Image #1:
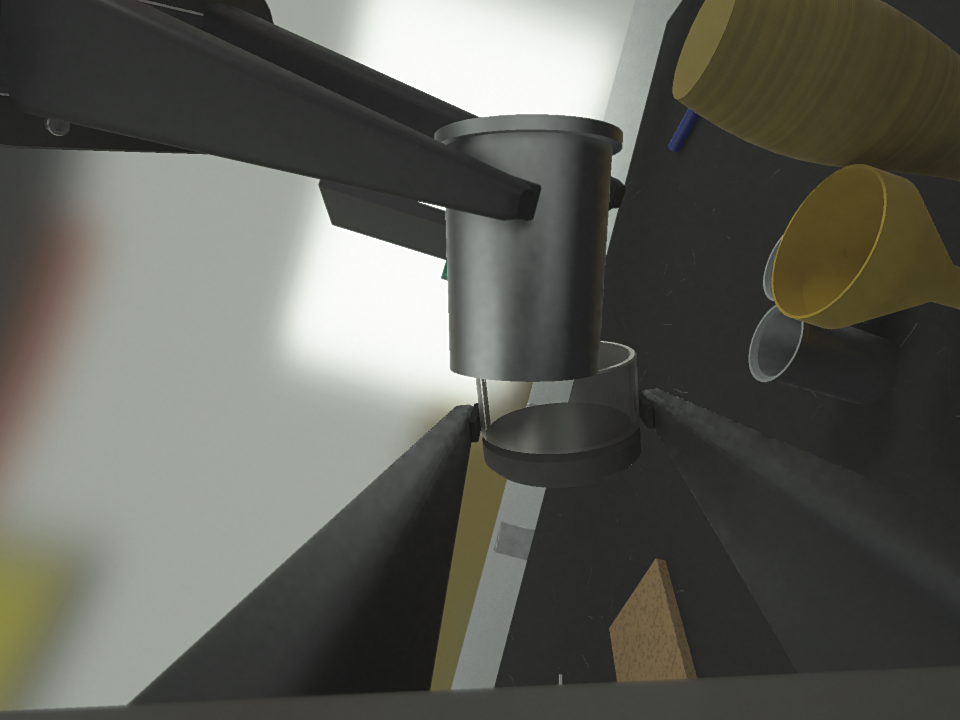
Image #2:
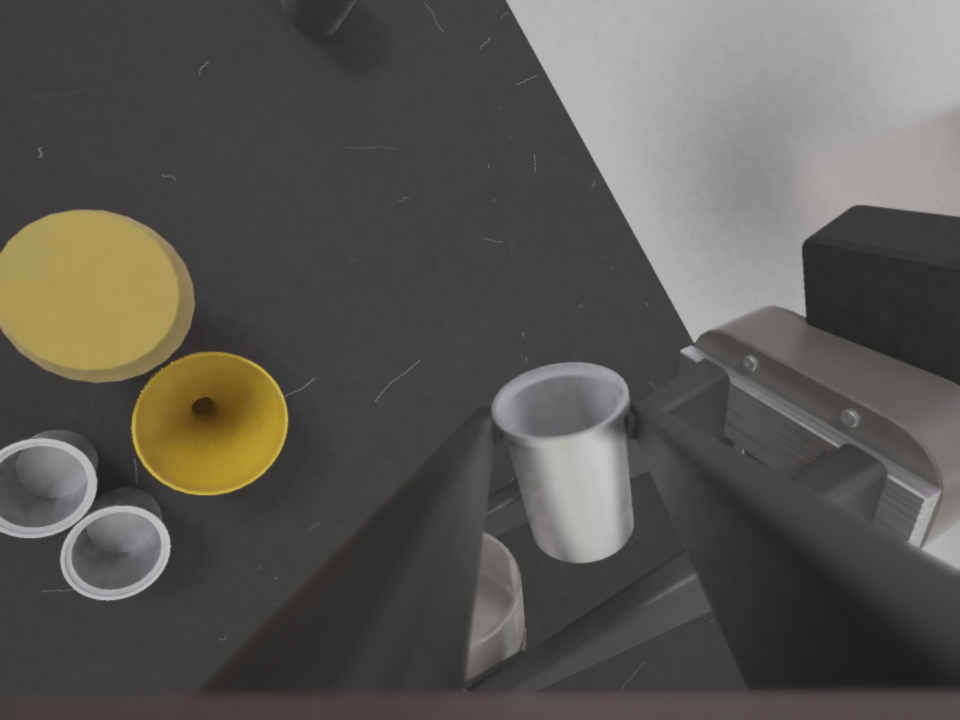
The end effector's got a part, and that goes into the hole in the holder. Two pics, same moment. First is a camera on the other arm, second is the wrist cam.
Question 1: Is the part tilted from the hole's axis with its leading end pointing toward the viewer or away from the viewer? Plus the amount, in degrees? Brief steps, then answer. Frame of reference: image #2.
If it were straight, the part would be seen about 43° from end-on
It's seen about 45° from end-on
Its rear end leans 45 - 43 = 2° away from the viewer, so its leading end points toward the viewer
So: toward, 2 deg

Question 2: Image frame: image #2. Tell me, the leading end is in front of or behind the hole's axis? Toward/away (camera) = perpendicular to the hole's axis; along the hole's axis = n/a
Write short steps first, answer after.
Image #2: leading end at (581, 523), hole at (445, 582)
Image #1: leading end at (523, 368), hole at (554, 357)
Let g be the gap along the axis, d the offset away from image #2's camera, and s the offset to the right in image #2
s ≈ 33.9 mm
In image #2 it looks 6.5 mm out along the axis: 0.63 g + 0.77 d - 0.14 s = 6.5
In image #1 it looks -1.5 mm out along the axis: 0.97 g - 0.09 d - 0.21 s = -1.5
Solving: g = 6.6 mm, d = 9.2 mm
So: behind
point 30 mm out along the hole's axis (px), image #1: (543, 219)
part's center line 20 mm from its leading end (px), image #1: (525, 246)
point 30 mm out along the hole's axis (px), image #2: (429, 490)
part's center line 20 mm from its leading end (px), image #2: (569, 459)
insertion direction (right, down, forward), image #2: [0.09, 0.85, 0.53]
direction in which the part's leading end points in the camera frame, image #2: [0.21, 0.86, 0.47]
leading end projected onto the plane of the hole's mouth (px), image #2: (582, 541)
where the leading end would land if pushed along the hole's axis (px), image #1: (526, 406)

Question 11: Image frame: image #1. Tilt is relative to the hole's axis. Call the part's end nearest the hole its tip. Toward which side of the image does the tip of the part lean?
Left

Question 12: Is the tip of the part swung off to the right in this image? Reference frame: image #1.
No.
